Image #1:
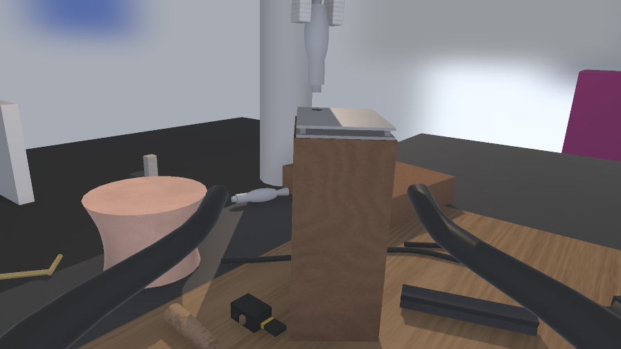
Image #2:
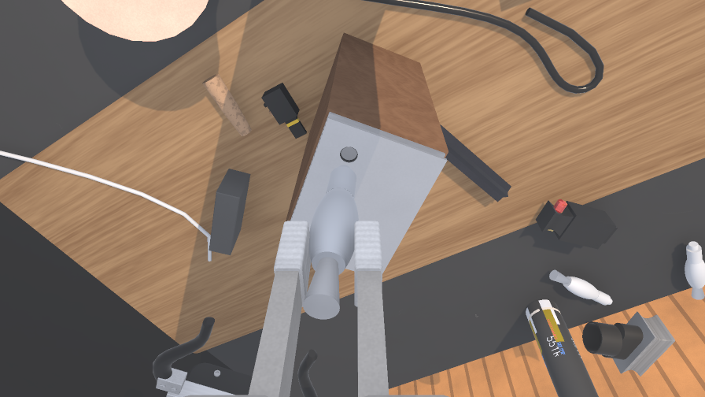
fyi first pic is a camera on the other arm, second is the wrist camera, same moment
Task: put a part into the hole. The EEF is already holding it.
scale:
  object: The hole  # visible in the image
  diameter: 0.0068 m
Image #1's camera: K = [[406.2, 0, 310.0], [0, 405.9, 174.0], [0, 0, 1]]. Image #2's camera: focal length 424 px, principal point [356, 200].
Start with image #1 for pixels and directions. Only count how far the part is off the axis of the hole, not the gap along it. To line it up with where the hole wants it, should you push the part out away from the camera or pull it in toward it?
Push out
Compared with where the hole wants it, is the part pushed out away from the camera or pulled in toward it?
Pulled in
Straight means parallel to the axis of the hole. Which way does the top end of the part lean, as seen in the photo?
Left
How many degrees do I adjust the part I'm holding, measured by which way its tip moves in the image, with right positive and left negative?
-2°
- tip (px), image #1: [316, 92]
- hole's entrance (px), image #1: [316, 109]
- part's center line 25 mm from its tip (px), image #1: [316, 51]
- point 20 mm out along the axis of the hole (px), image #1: [318, 78]
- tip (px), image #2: [344, 171]
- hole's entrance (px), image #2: [348, 154]
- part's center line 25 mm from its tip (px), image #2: [337, 209]
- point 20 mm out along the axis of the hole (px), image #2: [346, 180]
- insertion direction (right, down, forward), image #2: [0.03, -0.57, 0.82]
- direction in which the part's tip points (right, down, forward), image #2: [0.06, -0.57, 0.82]
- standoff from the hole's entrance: 11.6 mm
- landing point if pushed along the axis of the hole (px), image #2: [345, 157]
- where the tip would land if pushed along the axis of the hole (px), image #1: [315, 110]
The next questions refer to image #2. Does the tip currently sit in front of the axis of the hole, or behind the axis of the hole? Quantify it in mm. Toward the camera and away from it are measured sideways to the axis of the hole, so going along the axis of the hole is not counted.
1.3 mm behind
